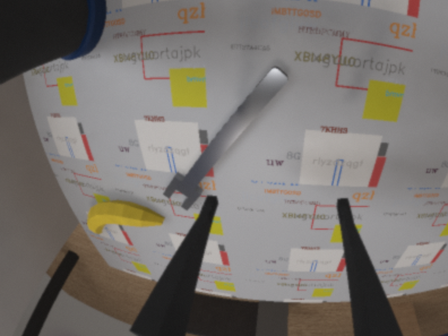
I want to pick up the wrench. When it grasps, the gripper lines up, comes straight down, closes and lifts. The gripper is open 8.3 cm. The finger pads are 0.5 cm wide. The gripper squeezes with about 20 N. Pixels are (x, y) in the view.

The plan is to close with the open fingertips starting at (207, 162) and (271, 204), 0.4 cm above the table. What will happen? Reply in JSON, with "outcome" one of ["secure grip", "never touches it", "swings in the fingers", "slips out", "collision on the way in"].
{"outcome": "collision on the way in"}
